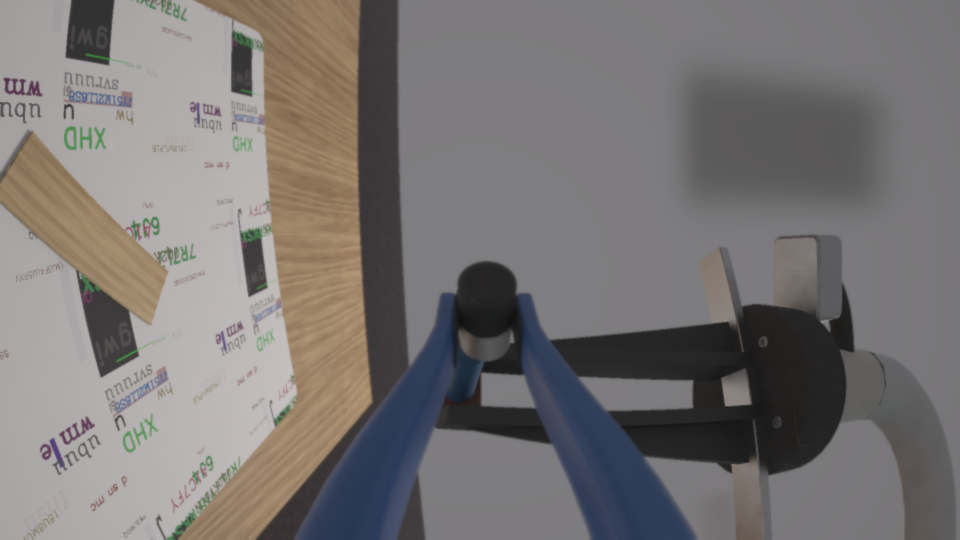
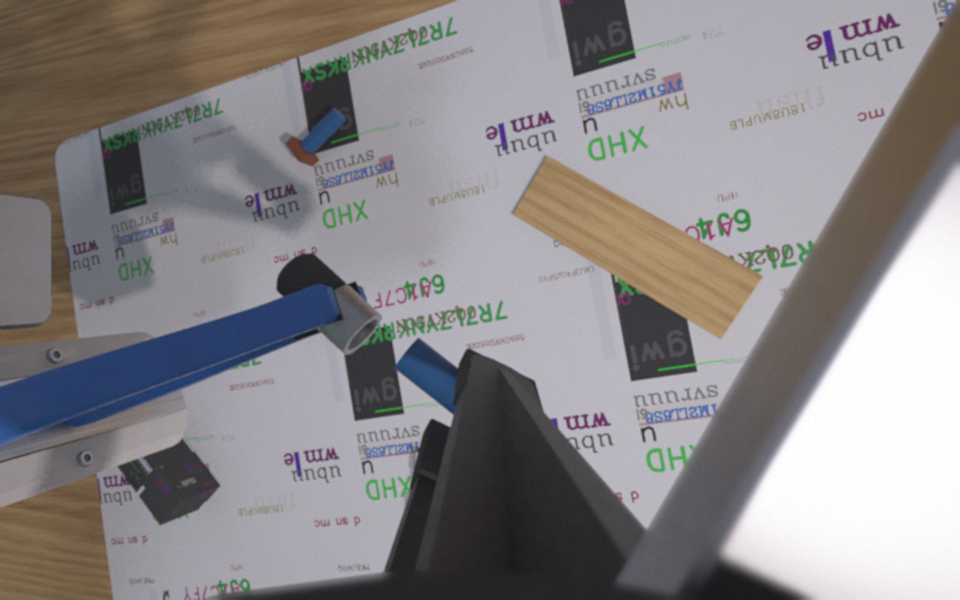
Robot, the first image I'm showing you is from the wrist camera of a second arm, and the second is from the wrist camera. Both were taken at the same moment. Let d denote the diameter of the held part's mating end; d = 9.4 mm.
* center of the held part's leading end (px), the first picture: x=469, y=349
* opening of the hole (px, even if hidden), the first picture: x=485, y=339
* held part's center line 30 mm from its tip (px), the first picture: x=458, y=391
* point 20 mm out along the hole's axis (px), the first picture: x=483, y=374
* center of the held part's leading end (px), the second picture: x=406, y=352
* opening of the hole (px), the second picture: x=363, y=334
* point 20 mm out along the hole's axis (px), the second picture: x=424, y=391
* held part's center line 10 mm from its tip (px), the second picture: x=439, y=378
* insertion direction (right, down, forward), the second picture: [-0.74, -0.65, 0.16]
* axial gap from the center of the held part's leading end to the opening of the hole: 10.1 mm
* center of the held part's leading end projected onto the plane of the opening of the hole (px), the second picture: x=376, y=325
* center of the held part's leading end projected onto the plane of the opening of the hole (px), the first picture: x=469, y=330

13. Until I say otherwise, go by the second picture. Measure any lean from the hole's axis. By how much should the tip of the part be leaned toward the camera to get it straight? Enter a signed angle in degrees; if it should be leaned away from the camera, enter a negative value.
-6°

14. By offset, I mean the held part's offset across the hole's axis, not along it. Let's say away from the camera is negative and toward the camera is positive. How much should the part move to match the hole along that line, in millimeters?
+3.0 mm

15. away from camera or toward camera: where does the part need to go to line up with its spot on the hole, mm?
toward camera, 3.0 mm

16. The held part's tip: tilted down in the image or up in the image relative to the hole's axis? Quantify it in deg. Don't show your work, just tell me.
down, 4°

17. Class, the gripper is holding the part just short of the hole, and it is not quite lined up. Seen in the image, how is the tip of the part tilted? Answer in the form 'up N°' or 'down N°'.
down 4°
